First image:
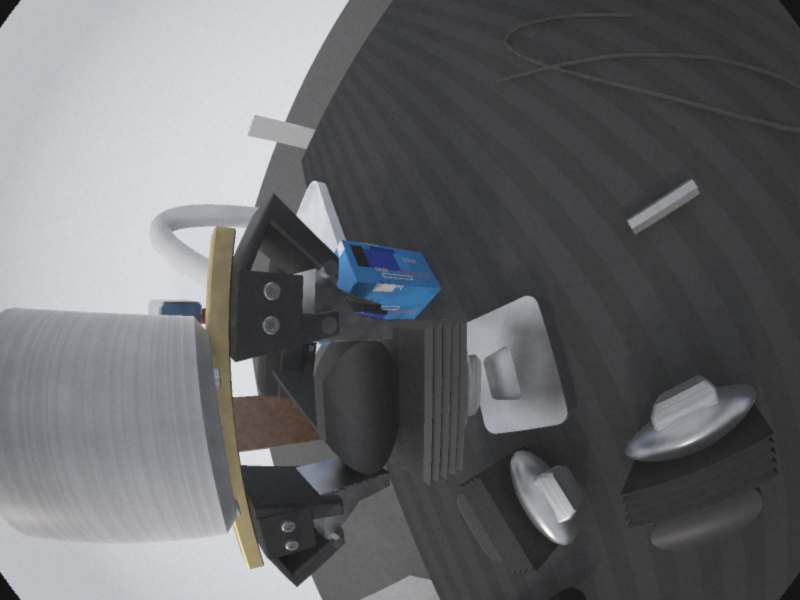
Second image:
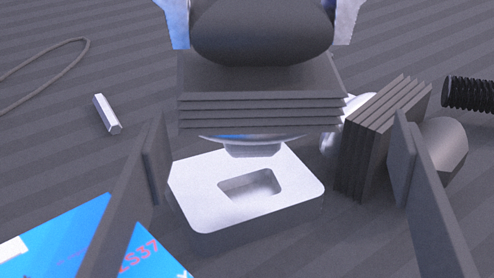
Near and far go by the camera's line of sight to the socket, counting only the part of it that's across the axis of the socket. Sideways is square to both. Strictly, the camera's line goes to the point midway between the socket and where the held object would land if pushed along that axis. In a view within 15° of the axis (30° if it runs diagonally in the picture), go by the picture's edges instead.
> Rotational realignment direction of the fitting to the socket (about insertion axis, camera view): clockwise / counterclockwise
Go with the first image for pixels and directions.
counterclockwise

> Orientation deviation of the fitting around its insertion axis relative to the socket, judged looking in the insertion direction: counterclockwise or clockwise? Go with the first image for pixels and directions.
clockwise

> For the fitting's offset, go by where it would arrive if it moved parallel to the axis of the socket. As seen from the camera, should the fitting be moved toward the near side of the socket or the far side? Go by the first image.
near

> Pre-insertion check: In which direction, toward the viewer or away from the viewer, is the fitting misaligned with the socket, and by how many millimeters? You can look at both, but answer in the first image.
Away from the viewer, 1 mm

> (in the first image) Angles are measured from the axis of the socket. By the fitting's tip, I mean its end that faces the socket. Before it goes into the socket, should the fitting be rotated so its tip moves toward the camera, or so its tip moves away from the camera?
It should be rotated so its tip moves away from the camera.

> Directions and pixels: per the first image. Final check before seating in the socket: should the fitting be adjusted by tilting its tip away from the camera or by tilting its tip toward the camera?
It should be adjusted by tilting its tip 5° away from the camera.

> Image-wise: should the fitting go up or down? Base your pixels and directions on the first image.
Down

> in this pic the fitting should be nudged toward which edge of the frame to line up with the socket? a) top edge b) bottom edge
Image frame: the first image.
b
